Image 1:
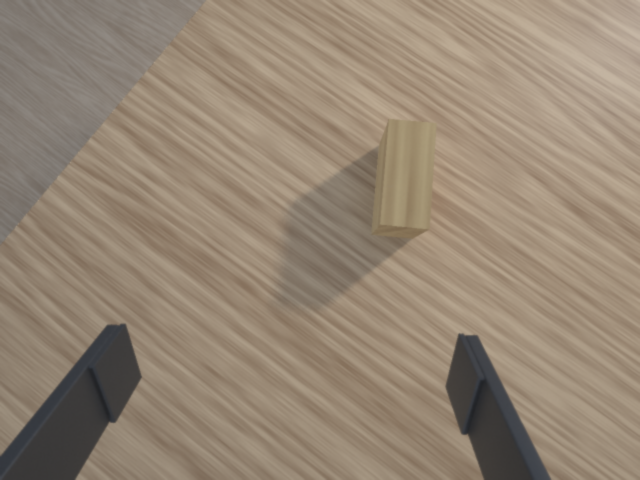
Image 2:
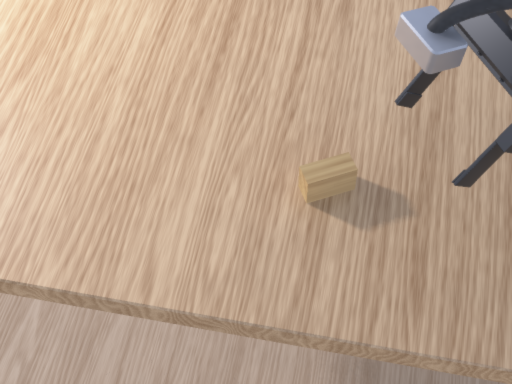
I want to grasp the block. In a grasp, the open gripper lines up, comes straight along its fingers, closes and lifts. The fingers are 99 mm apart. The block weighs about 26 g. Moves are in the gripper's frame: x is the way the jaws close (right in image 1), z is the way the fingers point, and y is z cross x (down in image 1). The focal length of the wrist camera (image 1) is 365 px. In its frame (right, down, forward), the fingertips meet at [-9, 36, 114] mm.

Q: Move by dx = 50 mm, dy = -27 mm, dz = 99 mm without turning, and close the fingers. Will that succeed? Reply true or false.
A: true

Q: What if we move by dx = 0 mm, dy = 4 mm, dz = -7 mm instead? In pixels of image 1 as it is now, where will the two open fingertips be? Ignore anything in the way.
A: [126, 378] and [455, 389]

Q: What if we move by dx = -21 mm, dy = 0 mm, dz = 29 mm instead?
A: [116, 294] and [372, 301]
